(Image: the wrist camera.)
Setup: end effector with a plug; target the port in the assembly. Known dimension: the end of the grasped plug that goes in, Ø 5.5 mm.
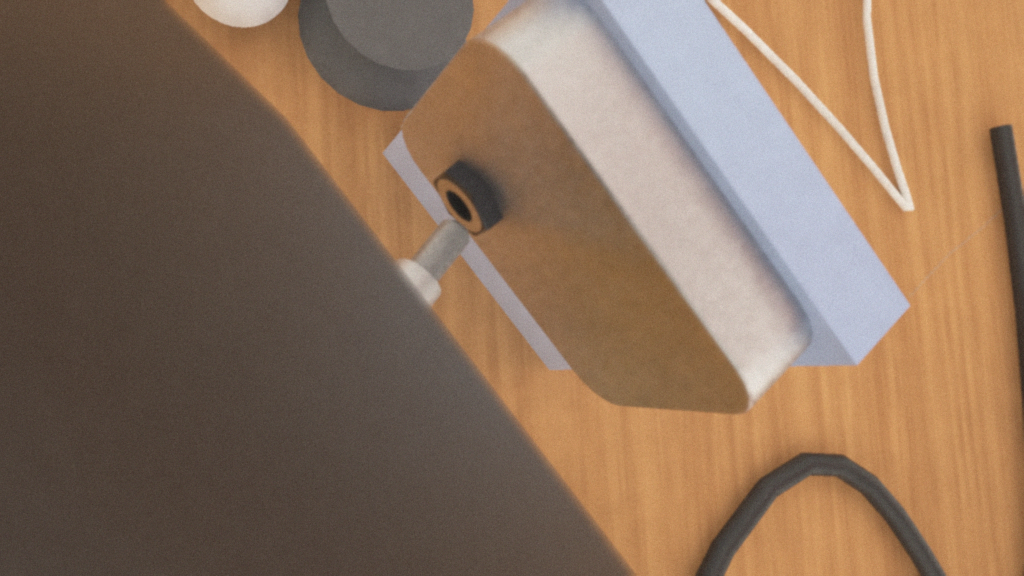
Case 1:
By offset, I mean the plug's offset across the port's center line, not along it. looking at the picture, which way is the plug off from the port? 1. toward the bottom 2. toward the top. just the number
1
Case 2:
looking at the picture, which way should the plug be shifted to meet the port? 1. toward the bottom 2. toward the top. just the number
2
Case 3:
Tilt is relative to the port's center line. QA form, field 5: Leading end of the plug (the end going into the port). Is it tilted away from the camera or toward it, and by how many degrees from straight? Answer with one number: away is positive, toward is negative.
8°
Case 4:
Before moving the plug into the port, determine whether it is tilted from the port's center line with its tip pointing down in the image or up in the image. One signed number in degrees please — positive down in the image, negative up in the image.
-11
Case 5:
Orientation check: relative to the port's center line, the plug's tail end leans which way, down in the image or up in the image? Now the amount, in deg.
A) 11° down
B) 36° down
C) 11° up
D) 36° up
A
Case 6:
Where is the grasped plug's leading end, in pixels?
(458, 228)
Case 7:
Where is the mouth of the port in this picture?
(459, 205)
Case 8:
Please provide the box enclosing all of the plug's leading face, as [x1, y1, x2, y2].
[448, 219, 468, 237]
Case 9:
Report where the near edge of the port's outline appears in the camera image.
(464, 201)
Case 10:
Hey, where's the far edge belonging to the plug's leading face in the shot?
(454, 231)
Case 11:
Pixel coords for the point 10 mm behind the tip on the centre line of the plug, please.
(422, 273)
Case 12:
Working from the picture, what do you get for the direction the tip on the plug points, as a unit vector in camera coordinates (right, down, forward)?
[0.53, -0.72, 0.44]
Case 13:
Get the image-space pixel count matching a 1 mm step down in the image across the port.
6.3
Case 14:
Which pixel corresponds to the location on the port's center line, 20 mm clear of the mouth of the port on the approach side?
(362, 281)
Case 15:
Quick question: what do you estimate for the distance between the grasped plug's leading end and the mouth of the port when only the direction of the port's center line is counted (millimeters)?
2.5
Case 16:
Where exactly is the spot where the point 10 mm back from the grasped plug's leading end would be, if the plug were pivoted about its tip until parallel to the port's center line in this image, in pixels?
(411, 266)
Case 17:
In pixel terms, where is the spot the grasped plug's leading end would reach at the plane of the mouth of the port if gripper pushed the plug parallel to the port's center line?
(470, 219)
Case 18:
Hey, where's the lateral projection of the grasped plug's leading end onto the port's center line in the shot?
(447, 215)
